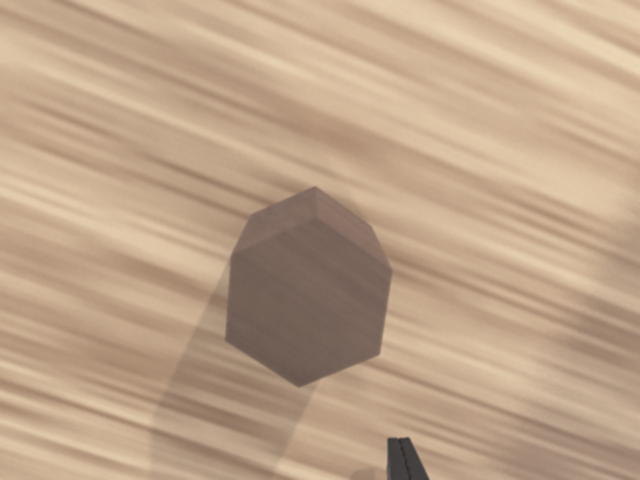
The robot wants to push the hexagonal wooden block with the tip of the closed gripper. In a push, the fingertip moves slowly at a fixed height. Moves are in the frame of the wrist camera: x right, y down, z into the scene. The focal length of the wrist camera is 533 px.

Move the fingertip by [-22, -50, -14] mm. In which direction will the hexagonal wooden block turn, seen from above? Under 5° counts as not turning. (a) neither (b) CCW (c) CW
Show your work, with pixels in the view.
The push goes from [397, 452] to [322, 289].
In the view, it goes mostly up.
The center of mass is at [307, 276]. Projected to the push's height, it's at [308, 265].
The push's line passes through the center of mass.
Pushing up, through the center of mass, slides it with almost no turn.
Answer: a

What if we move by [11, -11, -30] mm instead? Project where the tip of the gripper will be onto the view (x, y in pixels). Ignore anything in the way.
[460, 454]

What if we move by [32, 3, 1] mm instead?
[504, 463]

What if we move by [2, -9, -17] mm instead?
[415, 445]

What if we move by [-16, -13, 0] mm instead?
[343, 407]

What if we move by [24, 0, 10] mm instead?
[467, 439]
